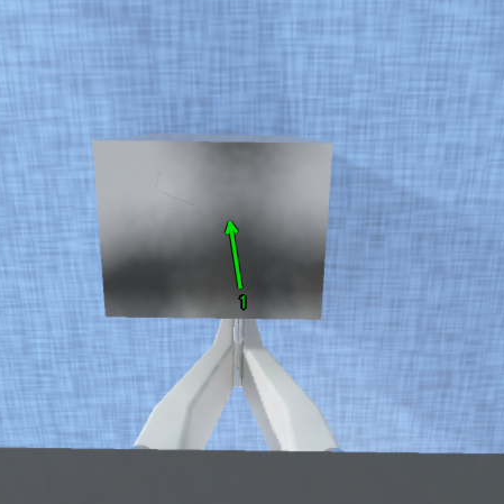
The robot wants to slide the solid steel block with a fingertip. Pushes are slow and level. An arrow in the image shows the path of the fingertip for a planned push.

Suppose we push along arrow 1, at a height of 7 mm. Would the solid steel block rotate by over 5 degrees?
No
